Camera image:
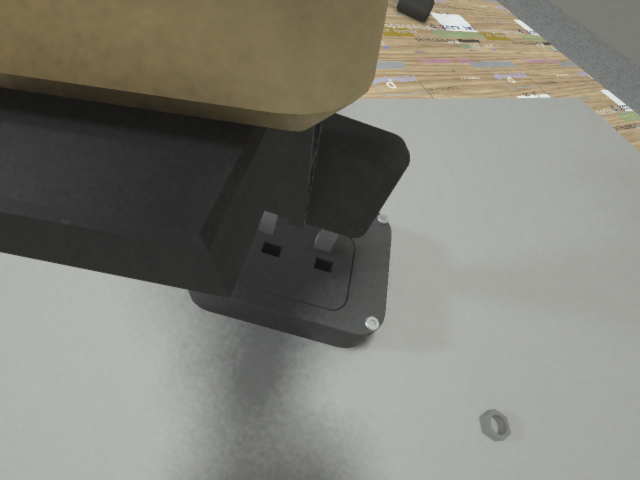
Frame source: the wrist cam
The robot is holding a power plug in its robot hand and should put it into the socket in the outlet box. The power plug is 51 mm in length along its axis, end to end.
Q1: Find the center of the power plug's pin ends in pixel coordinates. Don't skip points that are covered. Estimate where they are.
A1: x=294, y=237
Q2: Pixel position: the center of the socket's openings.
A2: x=298, y=257
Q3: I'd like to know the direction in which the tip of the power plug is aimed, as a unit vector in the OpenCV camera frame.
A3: [-0.25, 0.56, 0.79]
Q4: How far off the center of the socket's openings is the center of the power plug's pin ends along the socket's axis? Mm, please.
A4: 11.5 mm
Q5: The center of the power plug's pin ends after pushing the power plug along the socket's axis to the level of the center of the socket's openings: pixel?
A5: x=289, y=252
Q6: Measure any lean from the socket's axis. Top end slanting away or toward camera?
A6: away
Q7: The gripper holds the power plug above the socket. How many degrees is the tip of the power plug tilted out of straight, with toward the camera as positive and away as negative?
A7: +2°
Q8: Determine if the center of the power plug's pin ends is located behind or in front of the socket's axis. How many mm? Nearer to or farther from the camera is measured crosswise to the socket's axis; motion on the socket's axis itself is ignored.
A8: 0.5 mm behind
